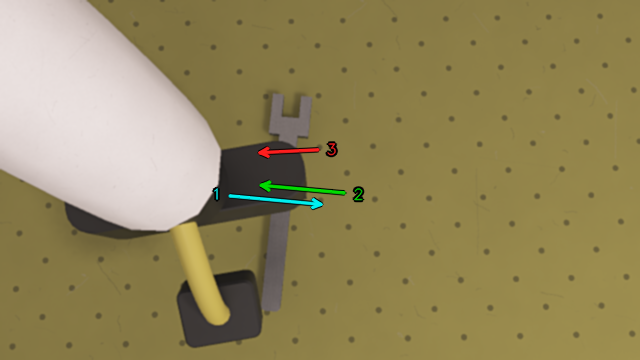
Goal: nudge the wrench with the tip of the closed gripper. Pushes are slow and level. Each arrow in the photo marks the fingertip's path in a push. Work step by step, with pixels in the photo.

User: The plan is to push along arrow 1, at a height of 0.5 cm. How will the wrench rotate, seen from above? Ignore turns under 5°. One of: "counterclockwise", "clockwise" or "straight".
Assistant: Center of mass: [283, 190]
Path: [230, 195] to [320, 204]
Looking along the push, its line passes 0.9 cm right of the center of mass.
Pushing on the right turns it counterclockwise.
Answer: counterclockwise
